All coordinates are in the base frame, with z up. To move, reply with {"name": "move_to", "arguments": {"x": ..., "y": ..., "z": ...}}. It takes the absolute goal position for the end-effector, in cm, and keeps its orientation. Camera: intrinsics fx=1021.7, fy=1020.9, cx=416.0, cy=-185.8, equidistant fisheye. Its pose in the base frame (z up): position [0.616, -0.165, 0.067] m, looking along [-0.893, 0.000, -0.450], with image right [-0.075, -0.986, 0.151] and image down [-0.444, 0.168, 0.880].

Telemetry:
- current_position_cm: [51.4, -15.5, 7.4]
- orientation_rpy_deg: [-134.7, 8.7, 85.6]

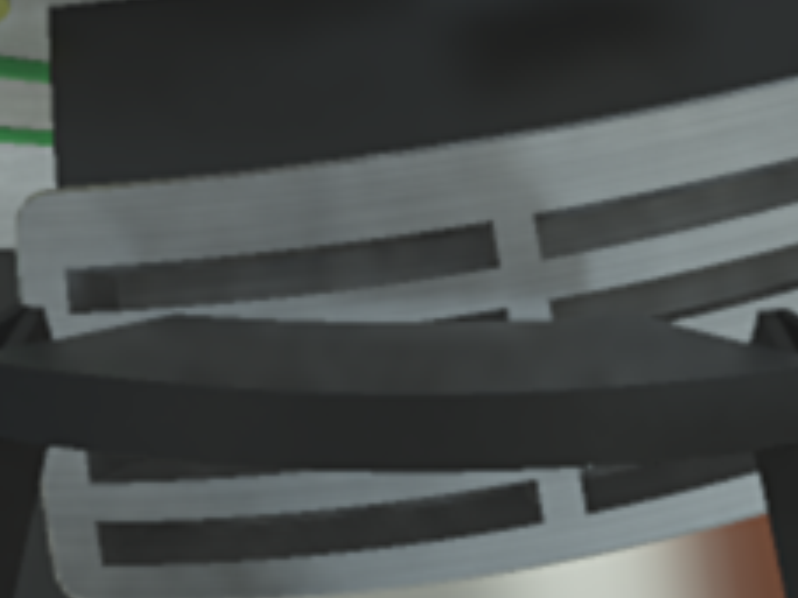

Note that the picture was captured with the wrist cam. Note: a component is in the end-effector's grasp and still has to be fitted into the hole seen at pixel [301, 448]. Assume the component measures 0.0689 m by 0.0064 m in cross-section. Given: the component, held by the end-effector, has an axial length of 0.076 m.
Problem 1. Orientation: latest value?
[-134.7, 8.7, 85.6]

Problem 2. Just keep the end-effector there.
{"name": "move_to", "arguments": {"x": 51.4, "y": -15.5, "z": 7.4}}

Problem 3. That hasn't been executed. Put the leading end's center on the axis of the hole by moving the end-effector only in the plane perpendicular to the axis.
{"name": "move_to", "arguments": {"x": 51.5, "y": -13.6, "z": 9.0}}
